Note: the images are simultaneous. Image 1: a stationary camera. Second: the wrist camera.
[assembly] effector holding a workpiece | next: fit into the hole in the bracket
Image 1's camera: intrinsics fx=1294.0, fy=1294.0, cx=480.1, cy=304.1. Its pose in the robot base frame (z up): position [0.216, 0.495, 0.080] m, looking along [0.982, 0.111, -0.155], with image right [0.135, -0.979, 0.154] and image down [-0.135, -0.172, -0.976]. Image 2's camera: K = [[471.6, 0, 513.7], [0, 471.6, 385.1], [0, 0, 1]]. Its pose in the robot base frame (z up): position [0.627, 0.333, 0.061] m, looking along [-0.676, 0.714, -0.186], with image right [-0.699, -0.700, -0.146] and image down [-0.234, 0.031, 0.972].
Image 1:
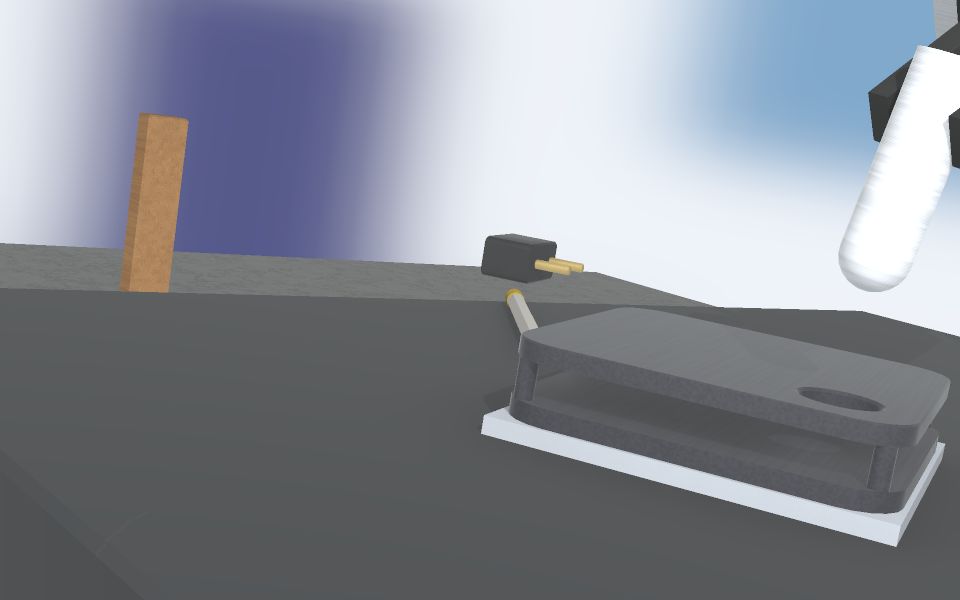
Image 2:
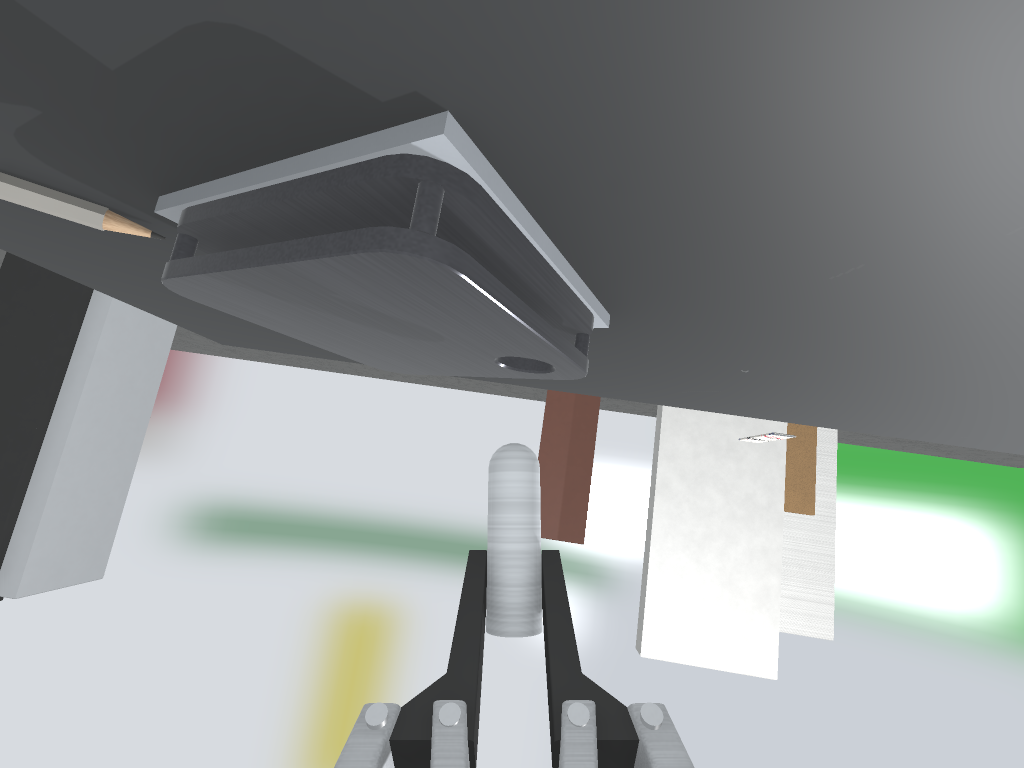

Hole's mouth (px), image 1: (840, 398)
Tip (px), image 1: (862, 289)
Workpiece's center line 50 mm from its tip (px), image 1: (946, 78)
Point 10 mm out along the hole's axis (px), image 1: (848, 357)
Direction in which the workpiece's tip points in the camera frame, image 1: [-0.31, 0.93, 0.21]
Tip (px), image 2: (514, 443)
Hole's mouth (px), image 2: (524, 365)
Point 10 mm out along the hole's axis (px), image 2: (520, 394)
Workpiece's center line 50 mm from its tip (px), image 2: (514, 612)
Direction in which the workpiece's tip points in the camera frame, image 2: [0.00, -0.96, 0.27]
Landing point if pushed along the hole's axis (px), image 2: (525, 365)
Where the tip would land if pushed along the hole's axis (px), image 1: (839, 399)
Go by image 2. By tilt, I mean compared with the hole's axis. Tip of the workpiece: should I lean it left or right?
Right.
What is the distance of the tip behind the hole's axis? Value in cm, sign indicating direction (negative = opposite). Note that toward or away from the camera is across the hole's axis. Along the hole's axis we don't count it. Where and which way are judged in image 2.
+0.05
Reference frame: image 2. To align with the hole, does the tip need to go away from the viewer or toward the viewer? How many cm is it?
Toward, 0.05 cm
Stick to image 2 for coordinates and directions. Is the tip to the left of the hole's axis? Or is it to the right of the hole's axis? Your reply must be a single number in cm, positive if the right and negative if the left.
+0.03
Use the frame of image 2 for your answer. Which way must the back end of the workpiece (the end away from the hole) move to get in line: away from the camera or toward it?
Away from the camera
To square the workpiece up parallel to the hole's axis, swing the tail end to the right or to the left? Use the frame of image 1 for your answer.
Left
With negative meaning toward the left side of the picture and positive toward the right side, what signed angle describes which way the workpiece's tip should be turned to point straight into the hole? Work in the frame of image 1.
+10°
